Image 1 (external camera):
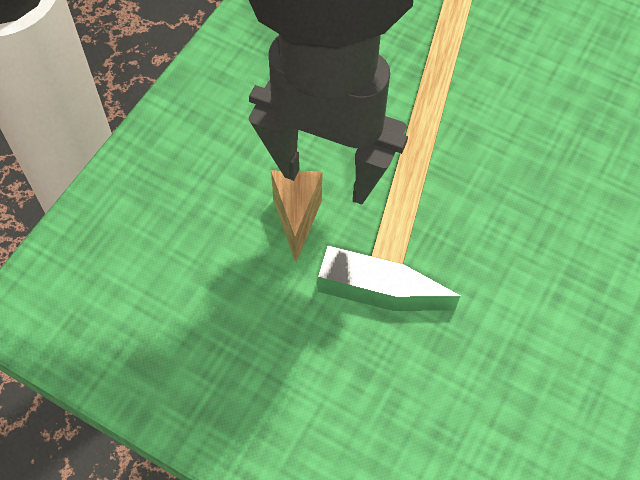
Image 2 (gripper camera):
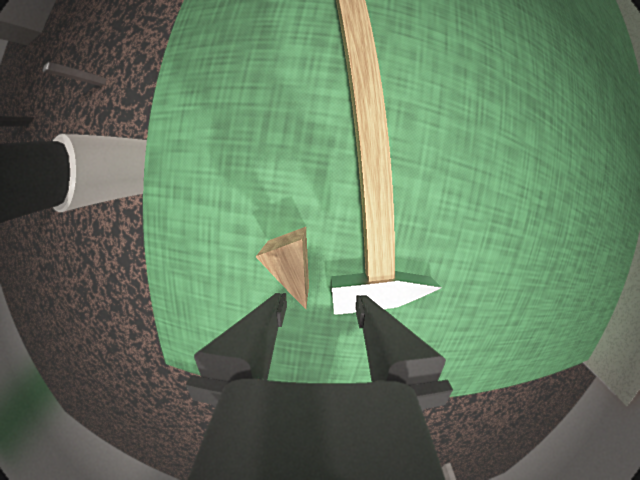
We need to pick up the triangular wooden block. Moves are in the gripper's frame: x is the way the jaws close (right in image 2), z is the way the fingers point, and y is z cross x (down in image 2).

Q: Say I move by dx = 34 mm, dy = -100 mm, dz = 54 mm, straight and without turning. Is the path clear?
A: Yes.
